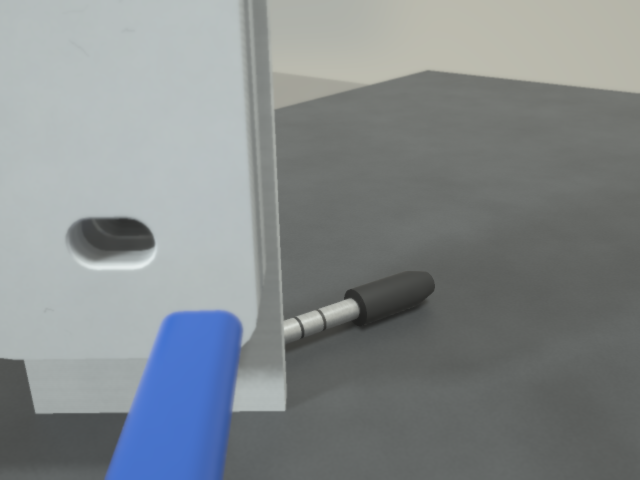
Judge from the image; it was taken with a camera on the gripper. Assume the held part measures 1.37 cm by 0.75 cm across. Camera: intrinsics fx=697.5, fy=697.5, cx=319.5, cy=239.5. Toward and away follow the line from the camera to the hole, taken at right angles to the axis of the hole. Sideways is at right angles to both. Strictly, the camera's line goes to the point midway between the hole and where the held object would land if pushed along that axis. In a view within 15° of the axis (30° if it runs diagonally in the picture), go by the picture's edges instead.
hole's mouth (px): [111, 243]
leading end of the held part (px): [201, 330]
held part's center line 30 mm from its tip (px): [171, 451]
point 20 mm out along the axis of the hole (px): [75, 294]
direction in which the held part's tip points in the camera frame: [-0.03, -0.39, 0.92]
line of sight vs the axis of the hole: 29°
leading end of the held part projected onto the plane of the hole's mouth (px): [214, 289]
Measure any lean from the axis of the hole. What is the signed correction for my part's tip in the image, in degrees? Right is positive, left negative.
2°
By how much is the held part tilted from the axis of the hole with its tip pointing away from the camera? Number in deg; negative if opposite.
1
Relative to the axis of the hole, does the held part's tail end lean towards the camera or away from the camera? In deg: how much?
towards, 1°
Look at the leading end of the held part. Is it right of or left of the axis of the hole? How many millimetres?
right, 20.3 mm
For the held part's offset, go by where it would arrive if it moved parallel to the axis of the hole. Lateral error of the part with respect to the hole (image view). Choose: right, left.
Right
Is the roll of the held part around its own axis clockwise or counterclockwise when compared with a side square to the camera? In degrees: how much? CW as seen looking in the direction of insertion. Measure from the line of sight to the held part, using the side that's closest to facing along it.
counterclockwise, 17°
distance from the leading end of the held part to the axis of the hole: 20.3 mm
